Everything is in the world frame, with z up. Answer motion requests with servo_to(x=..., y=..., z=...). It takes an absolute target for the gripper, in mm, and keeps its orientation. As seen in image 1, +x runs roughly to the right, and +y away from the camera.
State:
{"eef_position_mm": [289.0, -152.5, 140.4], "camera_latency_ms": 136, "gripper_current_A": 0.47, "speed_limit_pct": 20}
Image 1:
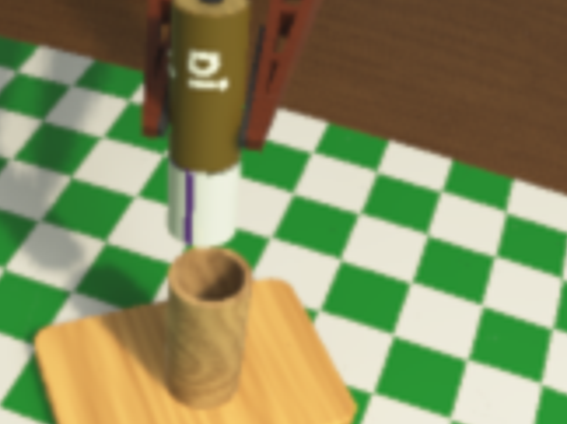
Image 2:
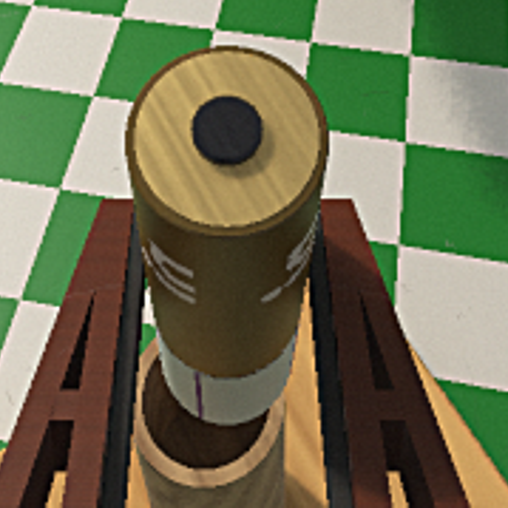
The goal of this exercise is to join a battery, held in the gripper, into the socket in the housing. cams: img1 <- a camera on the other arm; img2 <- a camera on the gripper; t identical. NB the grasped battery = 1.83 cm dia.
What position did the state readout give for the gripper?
[289.0, -152.5, 140.4]

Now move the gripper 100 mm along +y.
servo_to(x=289.0, y=-52.5, z=140.4)

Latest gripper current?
0.47 A
